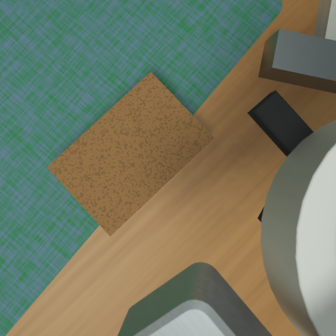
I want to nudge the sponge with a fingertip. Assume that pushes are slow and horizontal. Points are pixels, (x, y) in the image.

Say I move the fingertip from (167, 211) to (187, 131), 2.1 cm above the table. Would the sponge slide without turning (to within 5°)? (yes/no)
no

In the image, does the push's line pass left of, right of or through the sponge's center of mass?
Right of it

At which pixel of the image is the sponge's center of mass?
(130, 153)
